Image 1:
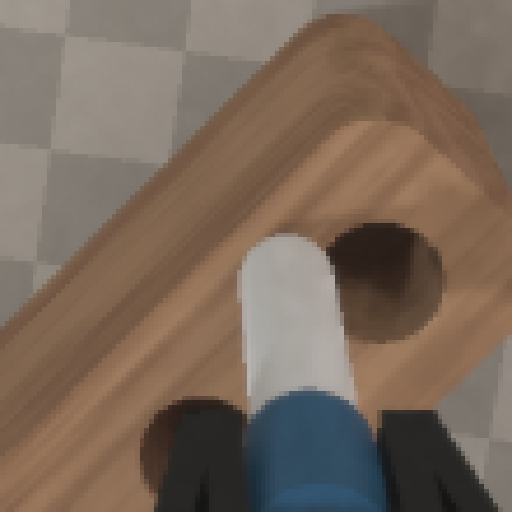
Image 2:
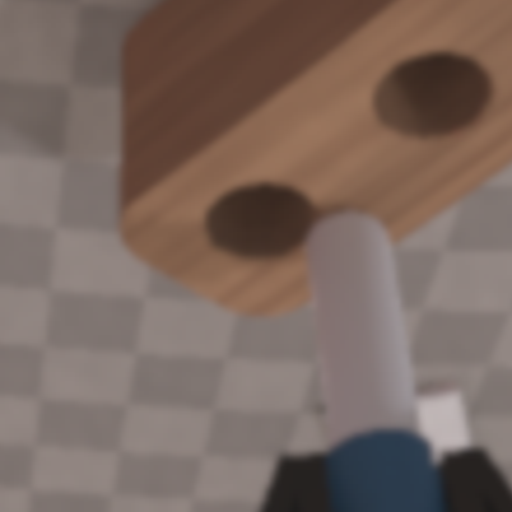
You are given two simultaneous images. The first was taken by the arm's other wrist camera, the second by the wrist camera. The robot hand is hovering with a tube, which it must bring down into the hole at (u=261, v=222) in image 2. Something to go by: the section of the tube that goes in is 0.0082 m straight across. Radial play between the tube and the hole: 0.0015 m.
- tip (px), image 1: (286, 274)
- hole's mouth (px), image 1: (380, 284)
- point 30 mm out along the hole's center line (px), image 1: (436, 495)
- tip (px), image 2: (346, 237)
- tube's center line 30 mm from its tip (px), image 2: (383, 492)
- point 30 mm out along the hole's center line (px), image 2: (280, 478)
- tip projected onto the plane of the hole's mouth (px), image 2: (345, 228)
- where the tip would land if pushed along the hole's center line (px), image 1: (285, 268)
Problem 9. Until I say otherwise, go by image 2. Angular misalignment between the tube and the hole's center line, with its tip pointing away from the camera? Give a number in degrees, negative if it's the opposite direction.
-0.2
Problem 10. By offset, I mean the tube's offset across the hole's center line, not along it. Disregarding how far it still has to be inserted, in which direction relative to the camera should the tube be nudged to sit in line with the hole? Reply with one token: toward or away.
toward
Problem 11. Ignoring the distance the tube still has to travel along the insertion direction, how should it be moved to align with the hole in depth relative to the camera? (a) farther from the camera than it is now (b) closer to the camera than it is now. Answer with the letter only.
b
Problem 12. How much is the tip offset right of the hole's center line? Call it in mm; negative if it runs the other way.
+8
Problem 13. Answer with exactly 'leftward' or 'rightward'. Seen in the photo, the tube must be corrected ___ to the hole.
leftward
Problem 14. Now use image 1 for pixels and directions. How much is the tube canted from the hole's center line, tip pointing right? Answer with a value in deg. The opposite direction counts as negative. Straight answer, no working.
+0.9
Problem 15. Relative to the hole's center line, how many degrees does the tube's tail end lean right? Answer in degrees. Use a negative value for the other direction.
-0.9
